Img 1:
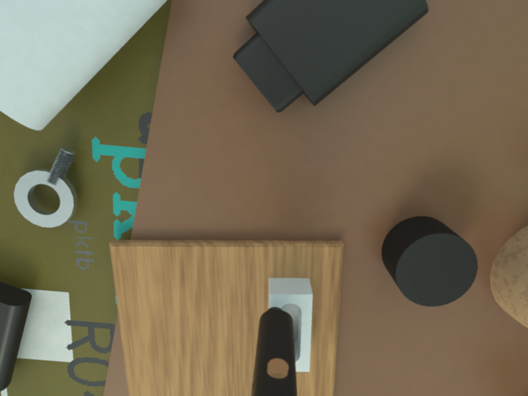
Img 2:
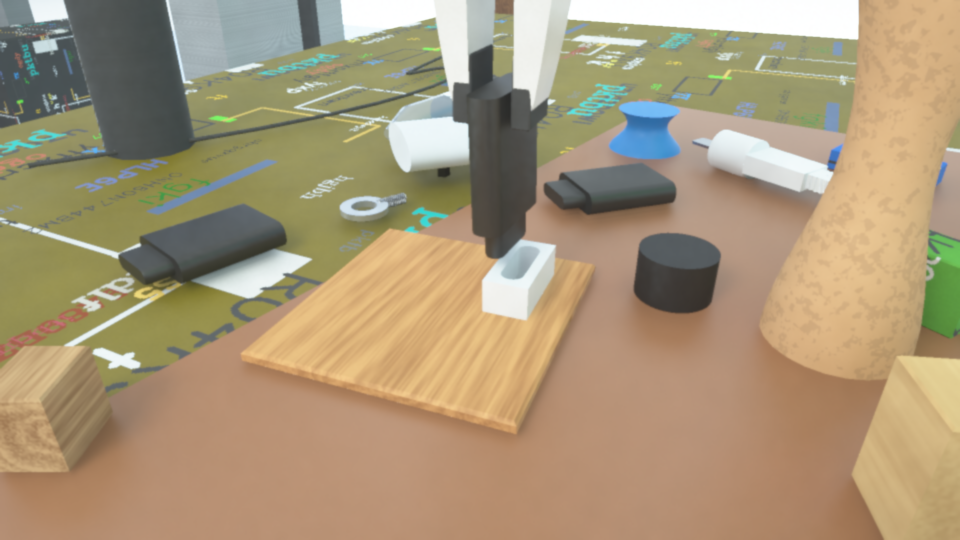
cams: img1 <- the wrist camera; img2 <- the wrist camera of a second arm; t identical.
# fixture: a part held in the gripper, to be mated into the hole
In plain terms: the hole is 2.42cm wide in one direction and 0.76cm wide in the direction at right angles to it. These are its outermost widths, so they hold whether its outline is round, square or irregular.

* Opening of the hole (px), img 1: (290, 334)
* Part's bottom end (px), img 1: (272, 334)
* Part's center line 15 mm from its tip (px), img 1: (271, 367)
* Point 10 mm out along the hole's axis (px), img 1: (291, 353)
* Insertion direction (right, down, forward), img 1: [0.01, -0.28, 0.96]
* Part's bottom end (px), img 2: (506, 244)
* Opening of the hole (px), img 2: (521, 262)
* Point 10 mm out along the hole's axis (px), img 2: (522, 234)
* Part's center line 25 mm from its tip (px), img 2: (505, 172)
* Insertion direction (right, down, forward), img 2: [0.00, 0.88, 0.48]
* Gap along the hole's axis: 4.1 mm
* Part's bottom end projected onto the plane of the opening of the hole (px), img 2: (505, 255)
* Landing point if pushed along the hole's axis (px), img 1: (272, 327)

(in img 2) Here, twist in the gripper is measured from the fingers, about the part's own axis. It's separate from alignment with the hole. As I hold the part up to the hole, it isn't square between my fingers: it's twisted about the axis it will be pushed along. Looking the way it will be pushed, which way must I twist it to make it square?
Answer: Counterclockwise

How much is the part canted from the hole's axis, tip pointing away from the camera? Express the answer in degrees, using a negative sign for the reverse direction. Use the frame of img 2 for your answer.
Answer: 0.6

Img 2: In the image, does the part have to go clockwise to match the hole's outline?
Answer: No.

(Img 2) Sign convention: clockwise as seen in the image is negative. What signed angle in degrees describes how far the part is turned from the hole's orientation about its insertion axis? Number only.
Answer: -5.7

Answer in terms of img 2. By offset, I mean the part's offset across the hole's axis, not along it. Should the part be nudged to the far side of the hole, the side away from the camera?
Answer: No

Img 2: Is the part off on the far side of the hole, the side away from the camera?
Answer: Yes

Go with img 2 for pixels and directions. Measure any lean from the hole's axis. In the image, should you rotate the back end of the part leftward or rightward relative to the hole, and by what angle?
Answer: Rightward, 1.9°

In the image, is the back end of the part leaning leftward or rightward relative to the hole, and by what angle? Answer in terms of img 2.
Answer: Leftward, 1.9°

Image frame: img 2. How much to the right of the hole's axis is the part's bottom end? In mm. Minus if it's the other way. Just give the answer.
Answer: -5.0

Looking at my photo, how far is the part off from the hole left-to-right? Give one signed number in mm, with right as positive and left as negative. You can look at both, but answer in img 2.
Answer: -5.0 mm

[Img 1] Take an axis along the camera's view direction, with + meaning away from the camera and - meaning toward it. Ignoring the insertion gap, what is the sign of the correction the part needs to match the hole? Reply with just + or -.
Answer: +

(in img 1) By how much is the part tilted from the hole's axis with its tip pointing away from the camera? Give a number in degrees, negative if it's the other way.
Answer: -1.1
